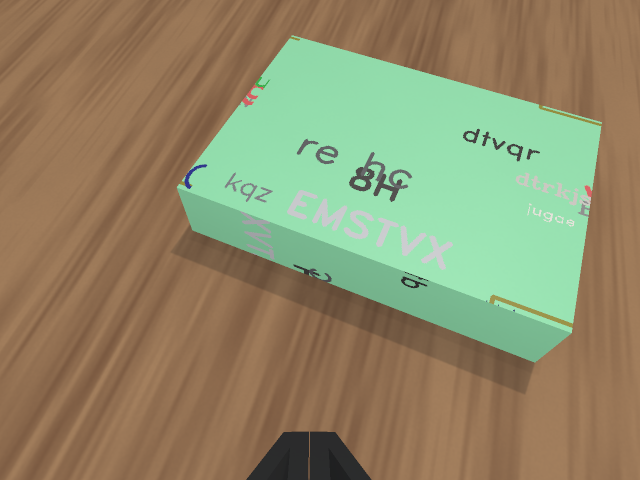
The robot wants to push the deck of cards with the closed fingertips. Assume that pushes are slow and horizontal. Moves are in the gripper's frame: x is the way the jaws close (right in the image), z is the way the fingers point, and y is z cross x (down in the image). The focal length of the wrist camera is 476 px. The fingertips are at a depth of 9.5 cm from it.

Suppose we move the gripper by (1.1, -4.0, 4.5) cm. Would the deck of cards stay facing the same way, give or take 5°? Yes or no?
No

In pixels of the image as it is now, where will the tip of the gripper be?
(353, 203)

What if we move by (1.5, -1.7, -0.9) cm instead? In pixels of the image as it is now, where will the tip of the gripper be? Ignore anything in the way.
(398, 392)
